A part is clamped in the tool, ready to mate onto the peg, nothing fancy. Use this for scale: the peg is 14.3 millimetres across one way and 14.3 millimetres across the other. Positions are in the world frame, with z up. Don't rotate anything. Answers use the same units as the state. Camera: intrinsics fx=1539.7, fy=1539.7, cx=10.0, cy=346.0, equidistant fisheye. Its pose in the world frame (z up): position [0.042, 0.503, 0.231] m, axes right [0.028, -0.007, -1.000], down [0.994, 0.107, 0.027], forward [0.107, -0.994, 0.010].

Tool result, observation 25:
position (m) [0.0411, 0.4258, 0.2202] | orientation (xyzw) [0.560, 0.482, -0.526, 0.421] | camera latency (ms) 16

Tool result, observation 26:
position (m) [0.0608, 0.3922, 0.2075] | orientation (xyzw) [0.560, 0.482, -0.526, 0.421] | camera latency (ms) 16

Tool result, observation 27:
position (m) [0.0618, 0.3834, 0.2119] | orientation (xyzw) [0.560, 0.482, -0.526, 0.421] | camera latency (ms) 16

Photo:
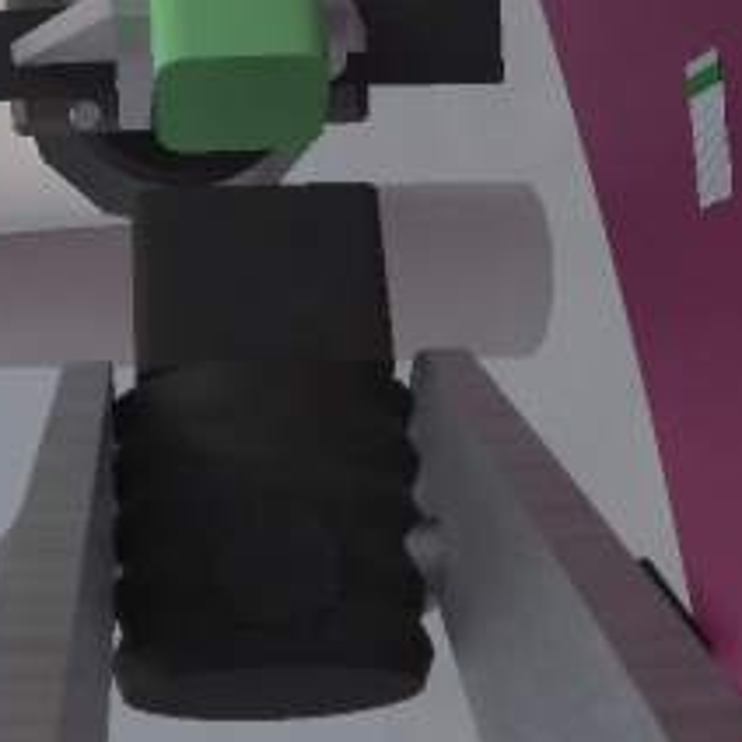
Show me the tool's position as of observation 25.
[0.0411, 0.4258, 0.2202]
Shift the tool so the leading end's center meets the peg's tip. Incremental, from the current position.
[-0.0111, -0.0066, -0.0004]
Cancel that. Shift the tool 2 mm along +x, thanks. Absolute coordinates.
[0.0638, 0.3834, 0.2119]
